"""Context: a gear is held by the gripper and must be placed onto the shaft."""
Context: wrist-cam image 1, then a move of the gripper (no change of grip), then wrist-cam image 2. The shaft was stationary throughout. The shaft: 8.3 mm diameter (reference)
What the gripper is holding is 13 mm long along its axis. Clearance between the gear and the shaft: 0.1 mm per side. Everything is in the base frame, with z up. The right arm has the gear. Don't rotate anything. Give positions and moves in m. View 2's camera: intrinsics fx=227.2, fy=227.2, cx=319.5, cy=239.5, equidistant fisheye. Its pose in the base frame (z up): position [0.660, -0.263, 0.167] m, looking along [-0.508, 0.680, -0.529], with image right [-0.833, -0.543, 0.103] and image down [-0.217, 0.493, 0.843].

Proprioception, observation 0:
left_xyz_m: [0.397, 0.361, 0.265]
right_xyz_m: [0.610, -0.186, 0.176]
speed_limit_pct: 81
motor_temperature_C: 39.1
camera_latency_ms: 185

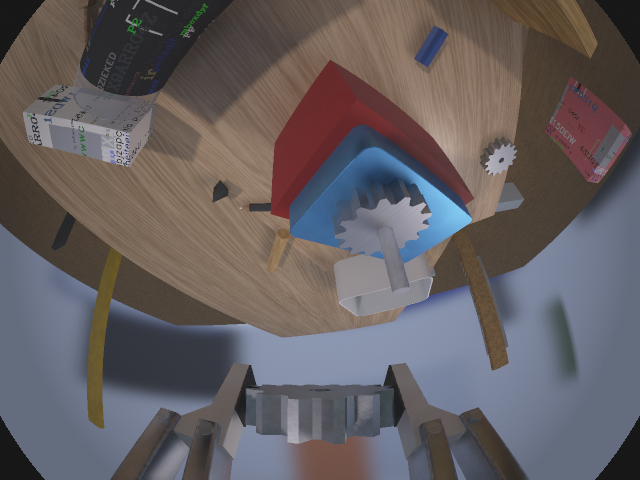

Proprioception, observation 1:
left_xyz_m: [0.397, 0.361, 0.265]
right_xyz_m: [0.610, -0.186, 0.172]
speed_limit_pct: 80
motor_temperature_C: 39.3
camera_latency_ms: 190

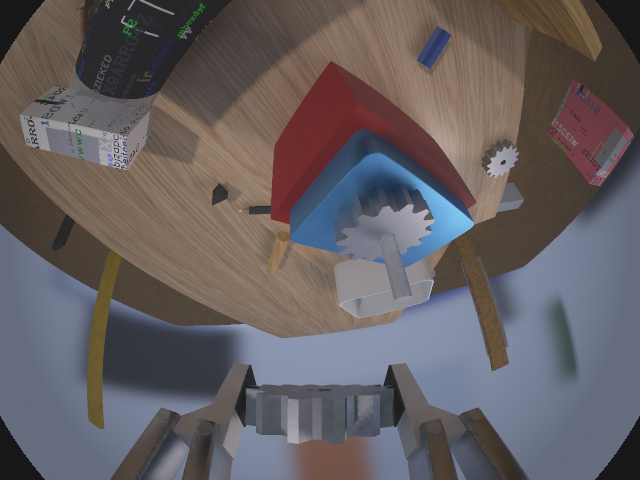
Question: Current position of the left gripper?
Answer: [0.397, 0.361, 0.265]

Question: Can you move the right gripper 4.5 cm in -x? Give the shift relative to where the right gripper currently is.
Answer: [-0.045, 0.000, 0.000]
